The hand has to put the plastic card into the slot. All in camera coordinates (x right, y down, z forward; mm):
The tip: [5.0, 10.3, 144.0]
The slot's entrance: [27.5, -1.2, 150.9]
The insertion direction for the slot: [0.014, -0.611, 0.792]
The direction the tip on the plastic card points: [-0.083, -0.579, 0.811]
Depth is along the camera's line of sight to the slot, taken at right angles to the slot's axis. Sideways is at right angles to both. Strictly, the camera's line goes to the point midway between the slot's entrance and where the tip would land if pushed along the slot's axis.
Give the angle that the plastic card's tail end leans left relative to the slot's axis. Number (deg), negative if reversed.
-6
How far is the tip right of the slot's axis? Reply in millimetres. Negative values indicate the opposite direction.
-22.8
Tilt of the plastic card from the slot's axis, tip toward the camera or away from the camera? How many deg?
Away, 1 degree
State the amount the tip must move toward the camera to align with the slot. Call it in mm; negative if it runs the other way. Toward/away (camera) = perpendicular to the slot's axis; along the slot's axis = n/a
1.3
